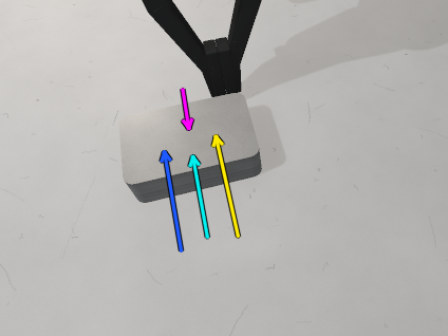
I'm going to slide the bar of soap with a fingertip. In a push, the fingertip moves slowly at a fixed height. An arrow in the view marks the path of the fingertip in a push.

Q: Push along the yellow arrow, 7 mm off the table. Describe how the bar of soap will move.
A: It slides, and turns counterclockwise by about 25° (seen from above).
